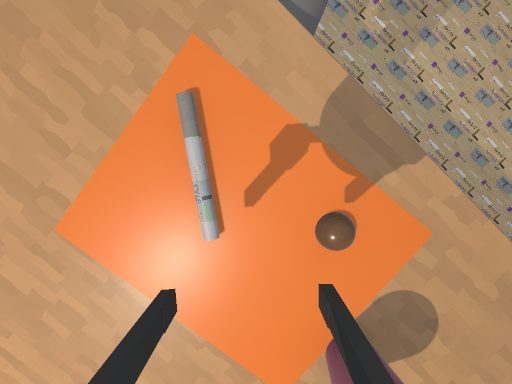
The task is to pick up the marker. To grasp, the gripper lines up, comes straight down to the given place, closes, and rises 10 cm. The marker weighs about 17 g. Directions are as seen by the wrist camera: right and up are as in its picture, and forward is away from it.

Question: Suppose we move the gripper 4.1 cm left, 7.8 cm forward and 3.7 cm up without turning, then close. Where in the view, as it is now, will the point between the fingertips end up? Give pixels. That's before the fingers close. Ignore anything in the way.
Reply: [207, 219]

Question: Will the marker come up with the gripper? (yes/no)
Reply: no

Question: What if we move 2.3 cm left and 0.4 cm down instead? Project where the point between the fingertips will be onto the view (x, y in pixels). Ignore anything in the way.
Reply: [208, 304]

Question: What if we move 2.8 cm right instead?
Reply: [293, 297]
